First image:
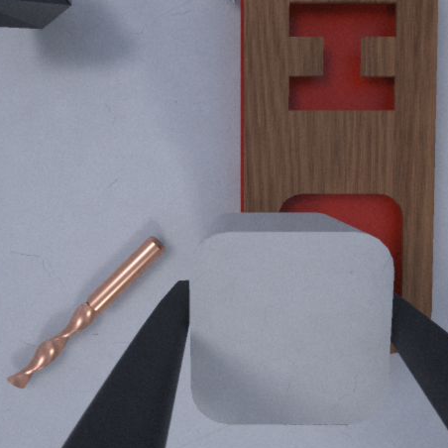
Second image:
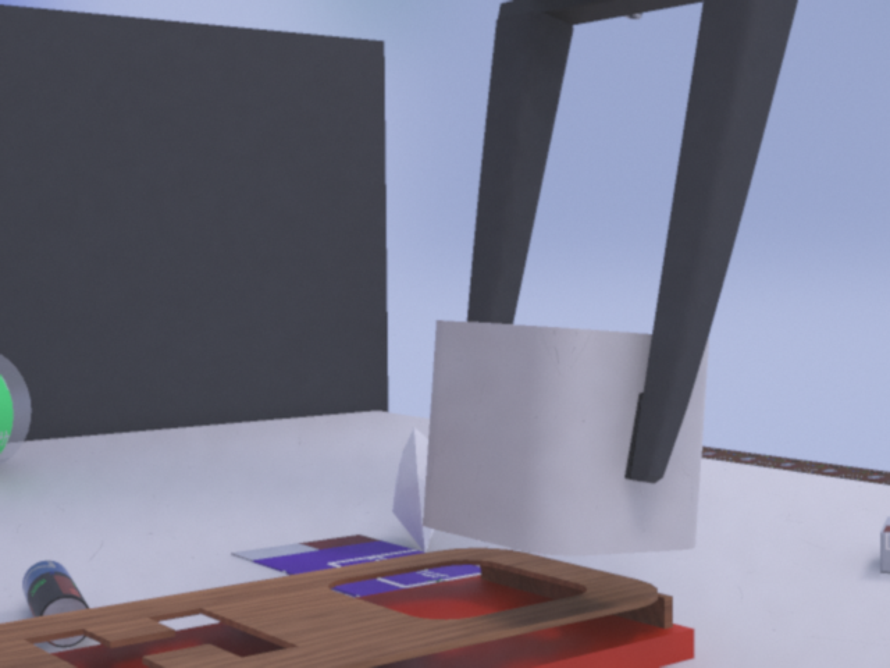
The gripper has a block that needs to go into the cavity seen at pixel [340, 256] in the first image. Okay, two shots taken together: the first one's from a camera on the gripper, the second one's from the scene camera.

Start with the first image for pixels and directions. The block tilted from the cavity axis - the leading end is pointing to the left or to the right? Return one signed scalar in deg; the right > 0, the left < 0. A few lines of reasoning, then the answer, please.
Leading end at [272, 281]
50 mm back along its center line: [289, 329]
If it were straight, that would be at [290, 312]
The difference has a component of 0.8 px to the left
At about 3.64 px/mm, that's 0.8 / 3.64 = 0.2 mm
Its back end leans asin(0.2 / 50) = 0° that way
Answer: 0

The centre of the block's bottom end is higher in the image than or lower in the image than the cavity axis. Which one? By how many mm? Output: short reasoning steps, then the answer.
Leading end at [272, 281], cavity at [340, 256]
Gap along the axis ≈ 17.6 mm
Pushed straight in, it lands at [268, 274]
Its miss has a component of 17.2 px toward the bottom of the picture
Scale that way ≈ 2.27 px/mm
Offset = 17.2 / 2.27 = 7.6 mm
Answer: lower, 7.6 mm

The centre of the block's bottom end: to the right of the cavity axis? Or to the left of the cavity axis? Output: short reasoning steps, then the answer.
Leading end at [272, 281], cavity at [340, 256]
Gap along the axis ≈ 17.6 mm
Pushed straight in, it lands at [268, 274]
Its miss has a component of 71.7 px to the left
Scale that way ≈ 2.28 px/mm
Offset = 71.7 / 2.28 = 31.4 mm
Answer: left

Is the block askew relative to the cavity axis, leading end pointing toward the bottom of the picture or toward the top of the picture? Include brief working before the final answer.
Leading end at [272, 281]
50 mm back along its center line: [289, 329]
If it were straight, that would be at [290, 312]
The difference has a component of 16.6 px toward the bottom of the picture
At about 3.61 px/mm, that's 16.6 / 3.61 = 4.6 mm
Its back end leans asin(4.6 / 50) = 5° that way, so its leading end points toward the top of the picture
Answer: up
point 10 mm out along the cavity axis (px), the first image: [346, 259]
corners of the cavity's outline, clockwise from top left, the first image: [277, 193], [404, 193], [402, 319], [277, 319]
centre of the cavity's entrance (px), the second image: [456, 587]
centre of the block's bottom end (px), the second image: [557, 535]
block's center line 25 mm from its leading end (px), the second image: [564, 435]
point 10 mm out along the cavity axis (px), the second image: [456, 549]
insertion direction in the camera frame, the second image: [0.01, 1.00, 0.06]
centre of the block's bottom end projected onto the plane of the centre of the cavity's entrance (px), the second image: [558, 604]

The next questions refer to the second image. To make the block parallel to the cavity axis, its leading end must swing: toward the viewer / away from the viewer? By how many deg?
away, 3 degrees

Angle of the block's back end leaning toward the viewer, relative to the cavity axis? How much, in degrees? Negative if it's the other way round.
-3
